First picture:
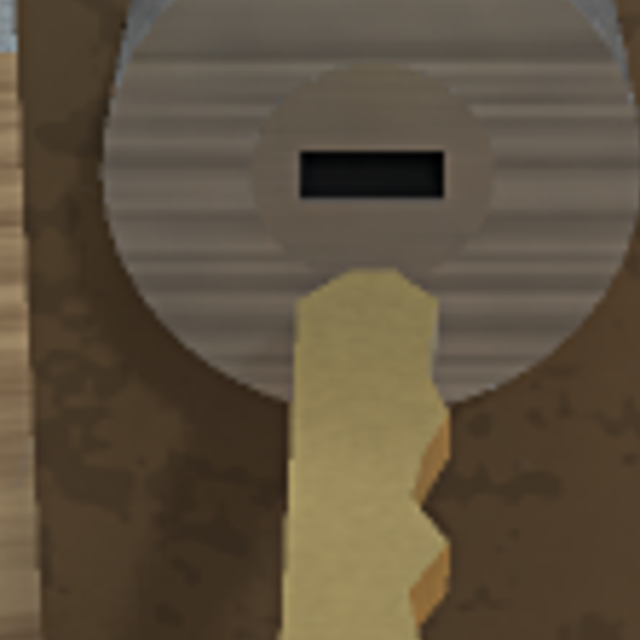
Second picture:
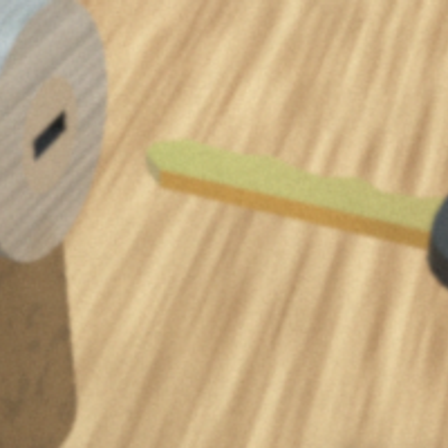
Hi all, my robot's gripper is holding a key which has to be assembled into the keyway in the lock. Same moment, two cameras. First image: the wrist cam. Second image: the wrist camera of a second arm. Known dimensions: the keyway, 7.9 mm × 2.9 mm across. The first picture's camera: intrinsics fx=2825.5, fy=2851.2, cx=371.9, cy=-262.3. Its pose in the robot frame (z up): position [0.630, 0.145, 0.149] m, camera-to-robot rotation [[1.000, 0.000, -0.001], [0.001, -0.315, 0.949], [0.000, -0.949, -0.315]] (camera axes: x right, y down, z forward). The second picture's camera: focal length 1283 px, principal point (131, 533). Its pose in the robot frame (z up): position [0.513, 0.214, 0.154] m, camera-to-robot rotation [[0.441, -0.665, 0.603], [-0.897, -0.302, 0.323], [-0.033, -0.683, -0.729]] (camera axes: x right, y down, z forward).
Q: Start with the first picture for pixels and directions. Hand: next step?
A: It's lined up and straight, so slide it straight in.
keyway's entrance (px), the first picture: (372, 175)
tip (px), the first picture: (372, 291)
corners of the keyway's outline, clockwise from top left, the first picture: (300, 151), (444, 151), (444, 198), (300, 198)
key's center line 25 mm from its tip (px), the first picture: (372, 591)
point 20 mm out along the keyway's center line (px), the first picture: (371, 368)
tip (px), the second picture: (150, 156)
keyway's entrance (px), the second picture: (49, 135)
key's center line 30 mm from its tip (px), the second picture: (408, 215)
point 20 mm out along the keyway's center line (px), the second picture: (207, 171)
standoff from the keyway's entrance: 13 mm
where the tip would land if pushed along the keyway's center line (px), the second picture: (49, 133)
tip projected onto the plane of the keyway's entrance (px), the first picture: (372, 172)
